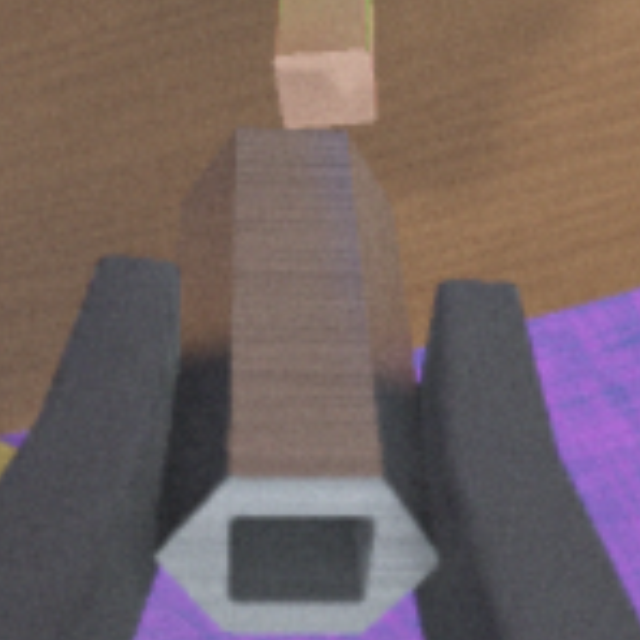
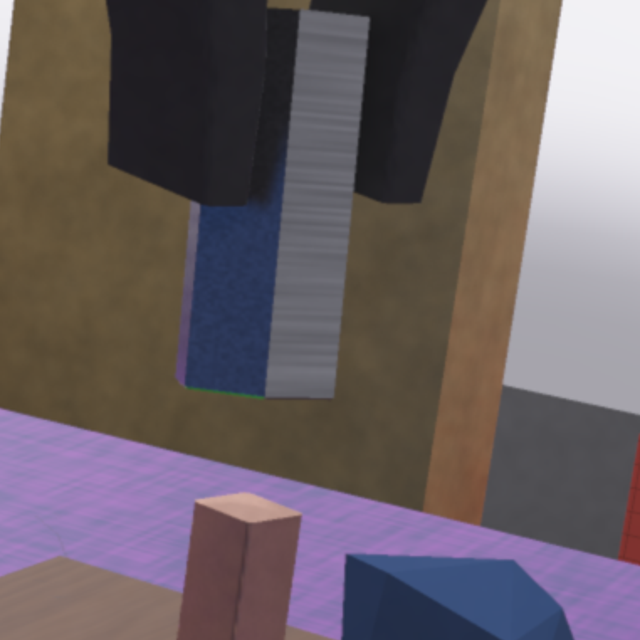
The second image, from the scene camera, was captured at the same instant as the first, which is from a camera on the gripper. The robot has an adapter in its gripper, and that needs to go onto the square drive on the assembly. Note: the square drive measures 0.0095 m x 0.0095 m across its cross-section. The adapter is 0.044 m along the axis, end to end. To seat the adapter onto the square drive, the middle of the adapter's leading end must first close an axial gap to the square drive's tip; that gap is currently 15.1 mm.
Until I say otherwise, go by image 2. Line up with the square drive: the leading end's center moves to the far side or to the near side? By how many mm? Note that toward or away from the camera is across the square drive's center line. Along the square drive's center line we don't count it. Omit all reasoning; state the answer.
Far side, 4 mm
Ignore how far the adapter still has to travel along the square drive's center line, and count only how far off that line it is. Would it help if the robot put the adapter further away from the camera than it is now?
Yes
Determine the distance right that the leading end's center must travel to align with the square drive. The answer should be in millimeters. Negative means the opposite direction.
1
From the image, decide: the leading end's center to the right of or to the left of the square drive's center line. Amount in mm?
Left, 1 mm
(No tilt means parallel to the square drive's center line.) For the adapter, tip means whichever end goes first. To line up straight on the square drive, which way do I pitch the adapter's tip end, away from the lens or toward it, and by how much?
Away from the lens, 8°
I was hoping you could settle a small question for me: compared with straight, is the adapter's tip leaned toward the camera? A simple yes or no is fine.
Yes
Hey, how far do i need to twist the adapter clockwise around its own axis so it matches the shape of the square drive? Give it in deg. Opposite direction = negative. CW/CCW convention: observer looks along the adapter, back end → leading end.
-10
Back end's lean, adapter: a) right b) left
b
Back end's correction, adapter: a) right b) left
a
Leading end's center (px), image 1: x=286, y=203
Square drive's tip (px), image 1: x=325, y=89
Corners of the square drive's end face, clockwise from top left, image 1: x=272, y=56, x=367, y=48, x=376, y=122, x=284, y=129
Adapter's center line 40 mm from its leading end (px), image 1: x=297, y=523
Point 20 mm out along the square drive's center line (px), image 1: x=322, y=226
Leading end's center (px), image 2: x=253, y=390
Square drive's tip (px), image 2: x=248, y=507
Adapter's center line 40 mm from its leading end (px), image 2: x=284, y=44
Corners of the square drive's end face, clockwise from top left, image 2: x=192, y=500, x=247, y=492, x=304, y=514, x=249, y=523
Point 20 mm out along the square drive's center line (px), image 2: x=270, y=344
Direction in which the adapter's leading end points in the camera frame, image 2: [-0.08, 0.99, 0.10]
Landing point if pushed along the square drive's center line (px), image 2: x=236, y=514
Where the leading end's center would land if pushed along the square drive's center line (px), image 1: x=291, y=103
